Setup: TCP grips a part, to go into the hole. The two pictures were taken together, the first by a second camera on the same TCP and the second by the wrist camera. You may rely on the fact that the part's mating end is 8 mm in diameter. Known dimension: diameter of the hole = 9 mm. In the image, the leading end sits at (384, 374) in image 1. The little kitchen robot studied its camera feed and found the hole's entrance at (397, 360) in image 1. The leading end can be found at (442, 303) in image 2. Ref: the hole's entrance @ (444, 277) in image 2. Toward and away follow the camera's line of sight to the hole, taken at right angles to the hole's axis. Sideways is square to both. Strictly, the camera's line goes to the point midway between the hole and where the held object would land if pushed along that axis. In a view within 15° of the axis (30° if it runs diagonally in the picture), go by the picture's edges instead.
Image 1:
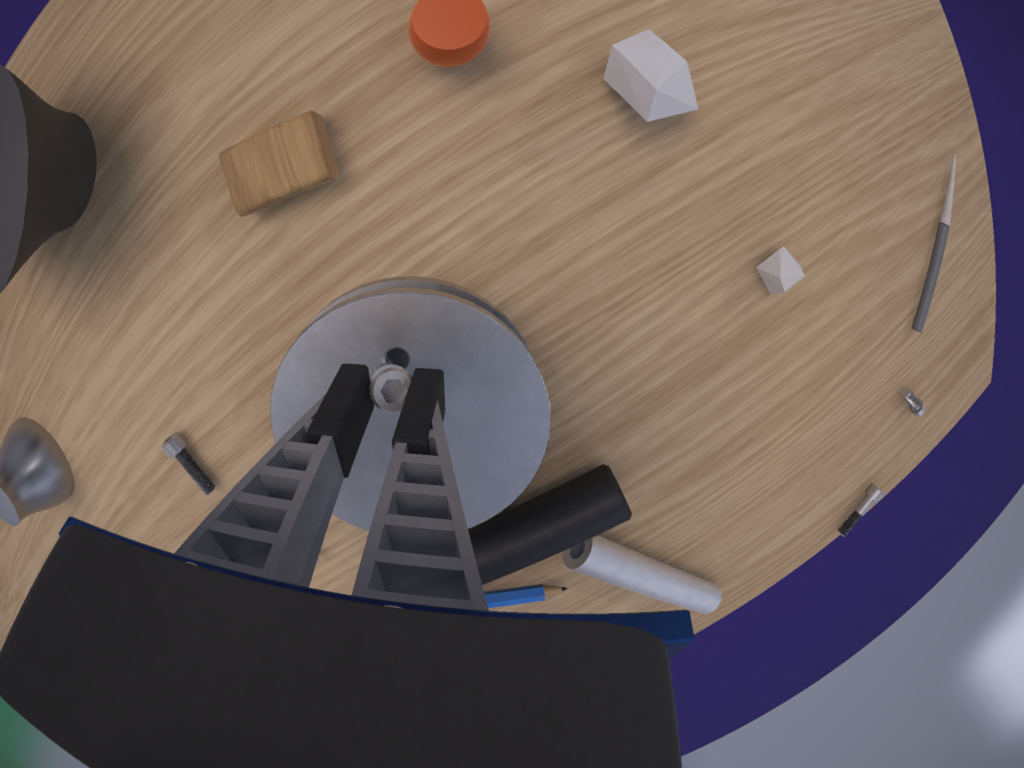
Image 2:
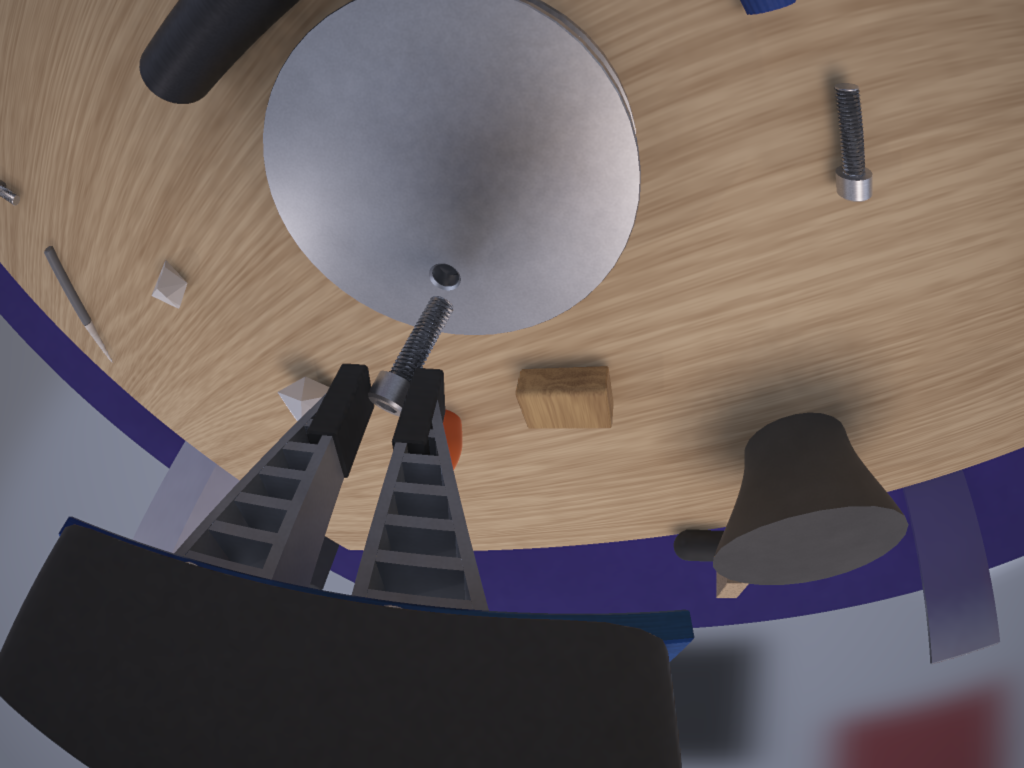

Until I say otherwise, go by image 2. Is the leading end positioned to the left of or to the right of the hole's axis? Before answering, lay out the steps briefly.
Leading end at (442, 303), hole at (444, 277)
Gap along the axis ≈ 12.3 mm
Pushed straight in, it lands at (454, 279)
Its miss has a component of 9.3 px to the right
Scale that way ≈ 3.13 px/mm
Offset = 9.3 / 3.13 = 3.0 mm
So: Right
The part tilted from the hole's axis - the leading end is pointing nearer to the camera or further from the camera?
Nearer
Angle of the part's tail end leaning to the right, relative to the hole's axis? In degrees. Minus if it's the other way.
-4
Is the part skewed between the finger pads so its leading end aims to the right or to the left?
Right
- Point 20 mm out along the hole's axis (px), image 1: (391, 384)
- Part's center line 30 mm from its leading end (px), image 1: (392, 387)
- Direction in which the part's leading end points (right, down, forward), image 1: [-0.32, -0.14, 0.94]
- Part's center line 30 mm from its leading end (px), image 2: (395, 389)
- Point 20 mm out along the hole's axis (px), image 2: (424, 318)
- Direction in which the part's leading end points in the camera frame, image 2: [0.38, -0.85, 0.37]
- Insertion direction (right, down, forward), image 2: [0.20, -0.74, 0.64]
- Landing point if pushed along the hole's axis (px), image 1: (388, 360)
